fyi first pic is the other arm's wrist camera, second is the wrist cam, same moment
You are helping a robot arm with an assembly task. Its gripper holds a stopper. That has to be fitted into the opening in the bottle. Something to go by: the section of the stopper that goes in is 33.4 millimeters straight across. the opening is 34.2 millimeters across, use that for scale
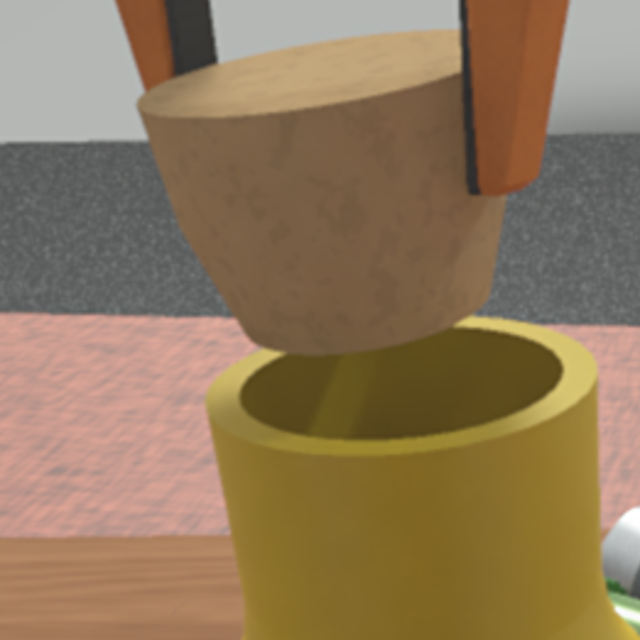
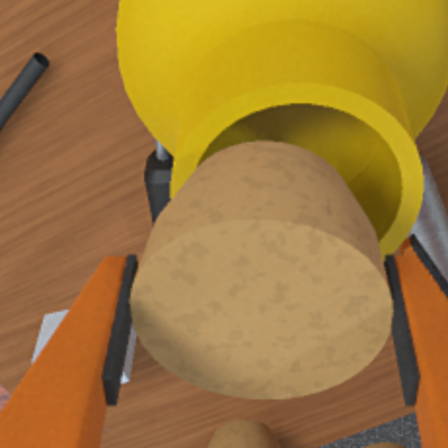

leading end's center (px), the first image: [367, 307]
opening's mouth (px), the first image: [401, 377]
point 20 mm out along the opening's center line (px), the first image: [379, 176]
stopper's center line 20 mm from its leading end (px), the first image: [327, 103]
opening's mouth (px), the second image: [297, 195]
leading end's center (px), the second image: [266, 210]
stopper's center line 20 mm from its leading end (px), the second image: [261, 303]
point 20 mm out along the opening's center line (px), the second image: [303, 276]
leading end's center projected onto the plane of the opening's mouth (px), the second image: [265, 187]
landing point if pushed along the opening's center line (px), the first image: [374, 365]

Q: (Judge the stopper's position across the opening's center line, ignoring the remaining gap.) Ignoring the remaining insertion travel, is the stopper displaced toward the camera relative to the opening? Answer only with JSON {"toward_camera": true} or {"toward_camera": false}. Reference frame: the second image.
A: {"toward_camera": true}

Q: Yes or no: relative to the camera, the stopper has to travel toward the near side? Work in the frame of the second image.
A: No

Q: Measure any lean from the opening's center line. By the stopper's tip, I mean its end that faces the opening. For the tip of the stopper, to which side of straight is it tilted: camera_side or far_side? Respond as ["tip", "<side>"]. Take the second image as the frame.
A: ["tip", "camera_side"]

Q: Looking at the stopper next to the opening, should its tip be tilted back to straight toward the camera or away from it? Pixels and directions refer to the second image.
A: Its tip should be tilted back away from the camera.

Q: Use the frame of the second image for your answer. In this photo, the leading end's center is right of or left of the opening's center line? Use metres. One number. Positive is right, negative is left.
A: -0.0051

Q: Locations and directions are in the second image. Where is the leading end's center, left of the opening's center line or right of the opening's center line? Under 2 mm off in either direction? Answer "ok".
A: left

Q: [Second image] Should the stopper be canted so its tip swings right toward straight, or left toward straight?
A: Left
